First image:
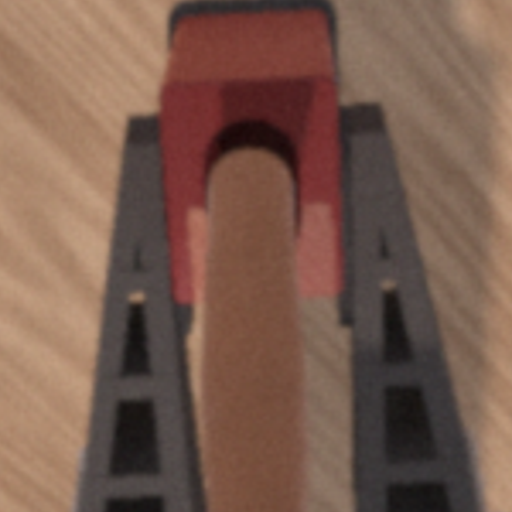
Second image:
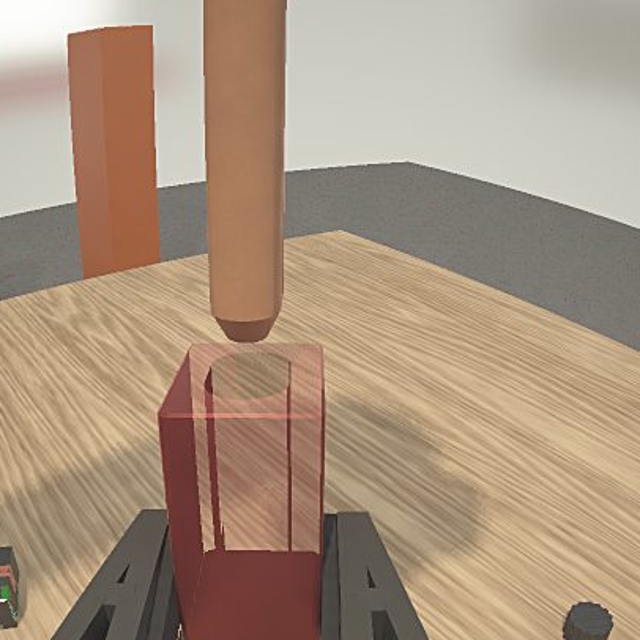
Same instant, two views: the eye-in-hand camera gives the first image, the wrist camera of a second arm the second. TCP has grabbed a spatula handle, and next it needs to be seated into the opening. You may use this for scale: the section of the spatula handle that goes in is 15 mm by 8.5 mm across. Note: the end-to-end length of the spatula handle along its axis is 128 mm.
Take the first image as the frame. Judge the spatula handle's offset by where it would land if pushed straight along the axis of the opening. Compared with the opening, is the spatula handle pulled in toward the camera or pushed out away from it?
Pulled in
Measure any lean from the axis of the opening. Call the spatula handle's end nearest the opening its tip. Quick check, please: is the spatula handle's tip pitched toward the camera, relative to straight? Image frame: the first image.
Yes
